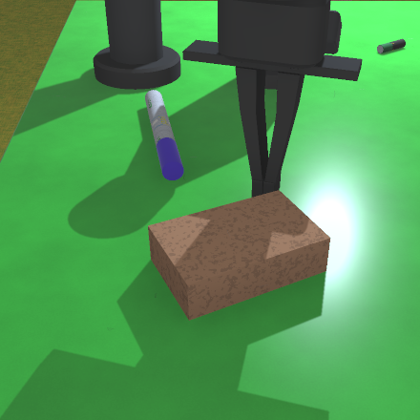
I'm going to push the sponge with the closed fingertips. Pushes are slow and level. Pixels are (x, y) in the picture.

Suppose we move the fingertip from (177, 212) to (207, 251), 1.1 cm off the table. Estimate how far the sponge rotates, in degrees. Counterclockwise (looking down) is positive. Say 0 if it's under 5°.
27
